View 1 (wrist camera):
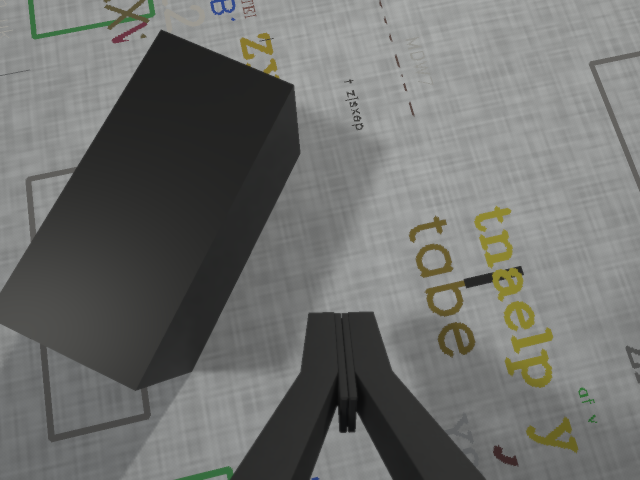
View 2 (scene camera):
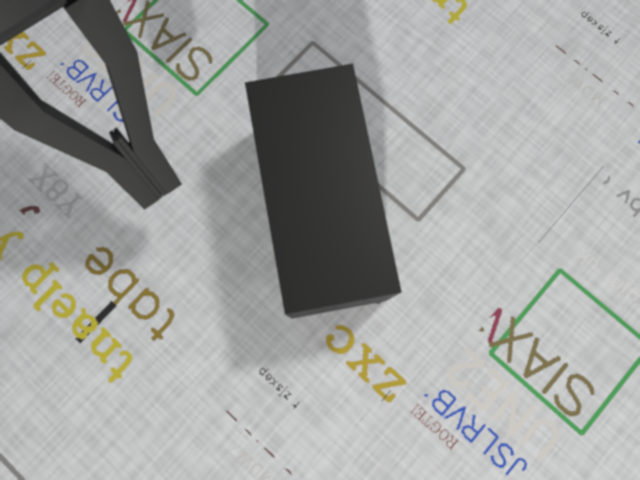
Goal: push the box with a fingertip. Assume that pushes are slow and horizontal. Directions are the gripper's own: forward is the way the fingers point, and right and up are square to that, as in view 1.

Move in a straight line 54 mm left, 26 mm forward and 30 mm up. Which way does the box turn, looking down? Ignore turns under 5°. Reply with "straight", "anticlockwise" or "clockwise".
straight

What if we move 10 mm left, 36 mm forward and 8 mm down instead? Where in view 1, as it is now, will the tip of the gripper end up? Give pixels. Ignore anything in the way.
[311, 286]

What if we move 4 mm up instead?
[340, 319]
